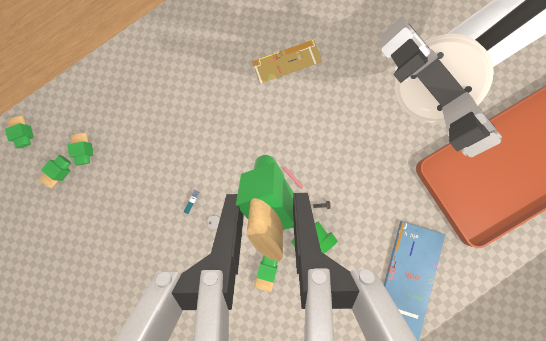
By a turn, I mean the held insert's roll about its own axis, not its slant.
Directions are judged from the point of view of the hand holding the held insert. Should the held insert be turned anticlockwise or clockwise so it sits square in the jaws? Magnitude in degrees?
25° clockwise
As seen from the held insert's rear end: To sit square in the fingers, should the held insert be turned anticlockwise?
No
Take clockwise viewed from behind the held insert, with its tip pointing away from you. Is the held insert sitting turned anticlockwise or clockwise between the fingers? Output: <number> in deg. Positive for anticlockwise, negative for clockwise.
25
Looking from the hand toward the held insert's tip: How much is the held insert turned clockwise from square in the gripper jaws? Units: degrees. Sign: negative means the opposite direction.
-25
